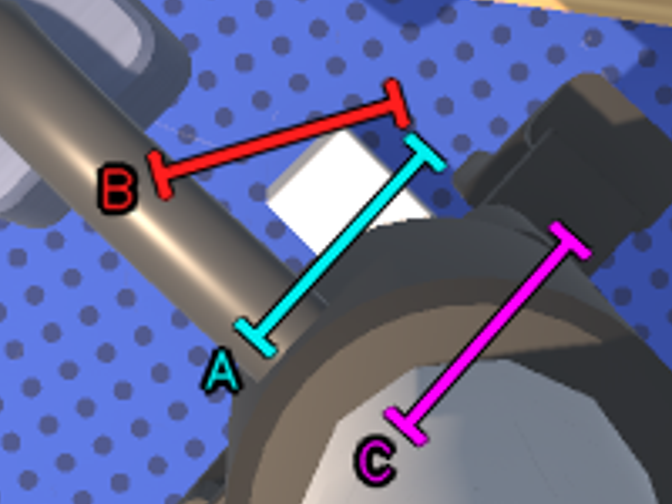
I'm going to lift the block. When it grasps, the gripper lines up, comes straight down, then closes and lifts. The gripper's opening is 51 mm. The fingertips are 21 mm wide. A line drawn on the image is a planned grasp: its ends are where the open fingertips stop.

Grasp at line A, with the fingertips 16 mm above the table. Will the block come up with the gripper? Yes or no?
Yes
